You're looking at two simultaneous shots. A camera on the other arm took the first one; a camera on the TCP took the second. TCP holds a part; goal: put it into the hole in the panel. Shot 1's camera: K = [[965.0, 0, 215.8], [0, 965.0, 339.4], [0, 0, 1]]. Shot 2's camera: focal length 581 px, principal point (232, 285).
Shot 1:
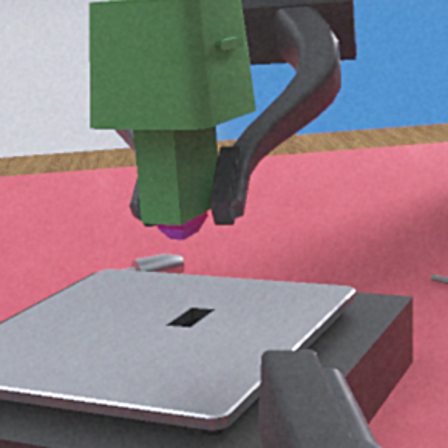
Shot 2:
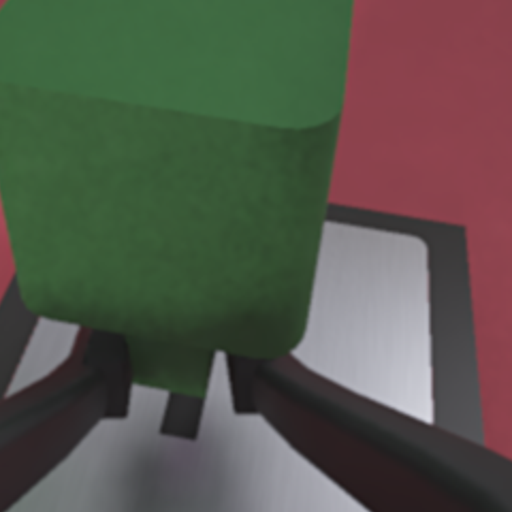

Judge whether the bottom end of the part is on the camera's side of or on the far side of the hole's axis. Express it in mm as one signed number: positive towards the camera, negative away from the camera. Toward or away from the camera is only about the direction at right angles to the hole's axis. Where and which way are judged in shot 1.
0

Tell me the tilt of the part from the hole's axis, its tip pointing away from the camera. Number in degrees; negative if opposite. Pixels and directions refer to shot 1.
0

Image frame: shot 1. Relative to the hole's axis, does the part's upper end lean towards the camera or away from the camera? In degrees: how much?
0 deg

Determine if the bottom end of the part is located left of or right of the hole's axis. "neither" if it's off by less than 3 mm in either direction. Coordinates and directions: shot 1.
neither

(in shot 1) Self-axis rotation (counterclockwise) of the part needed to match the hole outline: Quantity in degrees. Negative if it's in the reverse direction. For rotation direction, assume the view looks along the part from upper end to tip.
0

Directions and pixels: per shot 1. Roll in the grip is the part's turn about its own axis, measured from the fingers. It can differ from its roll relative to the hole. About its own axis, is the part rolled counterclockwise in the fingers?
no

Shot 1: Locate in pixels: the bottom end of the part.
(184, 235)

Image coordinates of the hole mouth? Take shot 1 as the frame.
(191, 317)

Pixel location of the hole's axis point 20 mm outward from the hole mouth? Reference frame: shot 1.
(185, 252)

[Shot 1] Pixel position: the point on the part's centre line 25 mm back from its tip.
(177, 149)

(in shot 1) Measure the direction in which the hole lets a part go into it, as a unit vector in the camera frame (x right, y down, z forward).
[0.07, 0.94, 0.35]

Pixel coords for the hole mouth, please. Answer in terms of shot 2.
(186, 401)

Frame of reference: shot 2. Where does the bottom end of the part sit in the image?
(186, 344)

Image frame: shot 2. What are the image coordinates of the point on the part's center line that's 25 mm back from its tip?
(186, 261)

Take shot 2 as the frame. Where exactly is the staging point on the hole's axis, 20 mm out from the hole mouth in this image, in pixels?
(186, 357)

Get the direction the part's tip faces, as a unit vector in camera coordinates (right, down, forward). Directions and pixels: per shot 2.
[-0.06, 0.59, 0.81]

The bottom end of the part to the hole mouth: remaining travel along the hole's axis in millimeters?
25 mm

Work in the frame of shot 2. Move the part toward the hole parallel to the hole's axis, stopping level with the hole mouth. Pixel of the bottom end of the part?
(186, 401)

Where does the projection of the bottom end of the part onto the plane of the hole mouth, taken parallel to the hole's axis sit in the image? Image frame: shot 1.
(190, 317)
